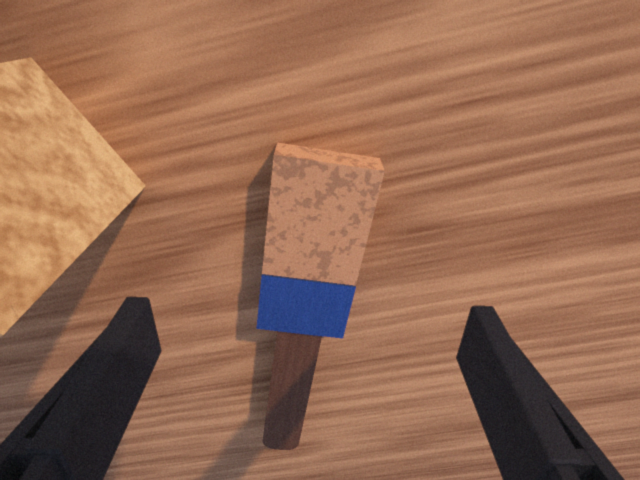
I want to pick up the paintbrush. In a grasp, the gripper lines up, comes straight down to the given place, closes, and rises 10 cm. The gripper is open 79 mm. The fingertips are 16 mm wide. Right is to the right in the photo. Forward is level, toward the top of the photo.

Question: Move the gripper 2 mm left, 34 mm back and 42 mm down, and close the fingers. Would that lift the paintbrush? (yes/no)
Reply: yes

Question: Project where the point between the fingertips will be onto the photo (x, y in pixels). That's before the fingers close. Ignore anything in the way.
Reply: (308, 317)
